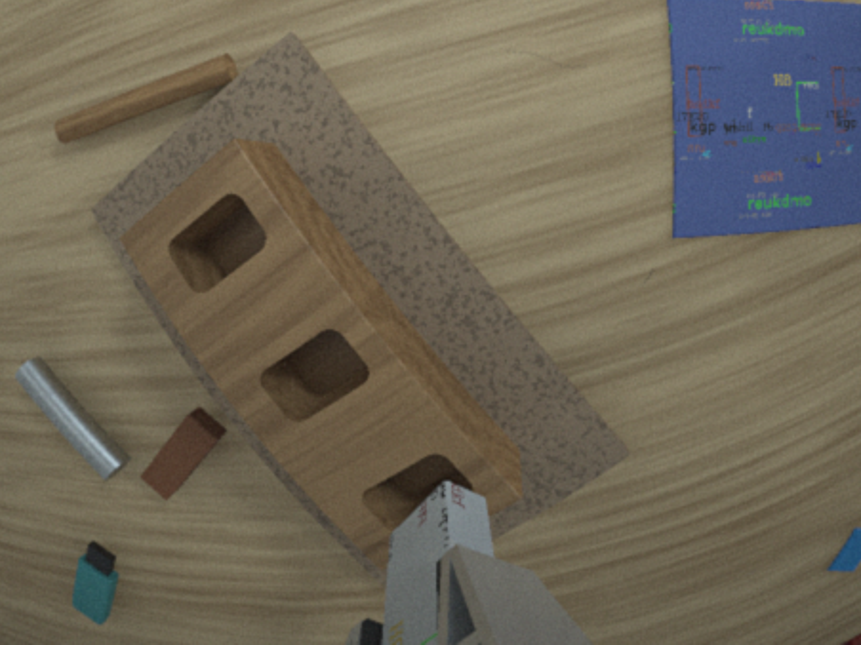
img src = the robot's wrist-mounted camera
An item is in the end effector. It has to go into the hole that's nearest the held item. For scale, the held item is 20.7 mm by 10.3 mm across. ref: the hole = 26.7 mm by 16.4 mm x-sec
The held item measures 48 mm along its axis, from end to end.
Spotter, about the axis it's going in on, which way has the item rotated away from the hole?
Counterclockwise

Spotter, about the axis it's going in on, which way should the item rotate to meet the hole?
Clockwise

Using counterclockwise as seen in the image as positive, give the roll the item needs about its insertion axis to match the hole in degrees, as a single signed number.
-17

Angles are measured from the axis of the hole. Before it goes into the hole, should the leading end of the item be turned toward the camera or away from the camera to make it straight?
away

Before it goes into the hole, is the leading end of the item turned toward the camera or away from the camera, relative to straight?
toward

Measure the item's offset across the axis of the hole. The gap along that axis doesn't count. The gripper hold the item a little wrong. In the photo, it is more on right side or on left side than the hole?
Right side

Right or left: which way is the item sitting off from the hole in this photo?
right

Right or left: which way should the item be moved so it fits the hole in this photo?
left

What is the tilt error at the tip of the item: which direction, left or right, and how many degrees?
Left, 8°

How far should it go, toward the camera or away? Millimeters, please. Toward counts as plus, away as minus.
-10.6 mm
